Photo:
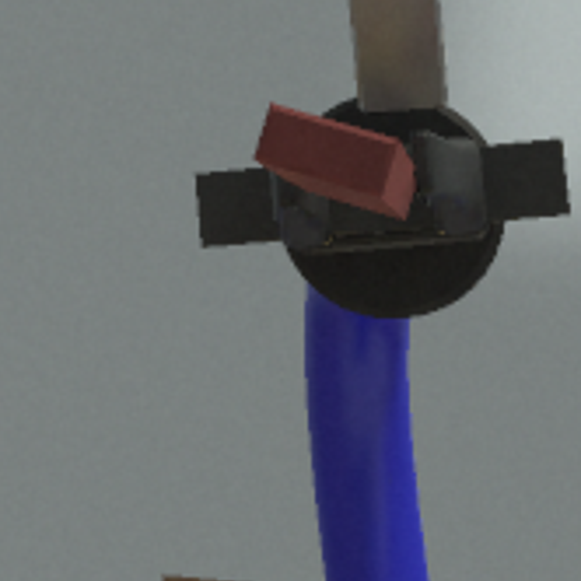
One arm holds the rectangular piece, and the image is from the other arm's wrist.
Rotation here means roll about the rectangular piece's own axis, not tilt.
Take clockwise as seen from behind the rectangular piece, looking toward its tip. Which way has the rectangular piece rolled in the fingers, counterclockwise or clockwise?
counterclockwise
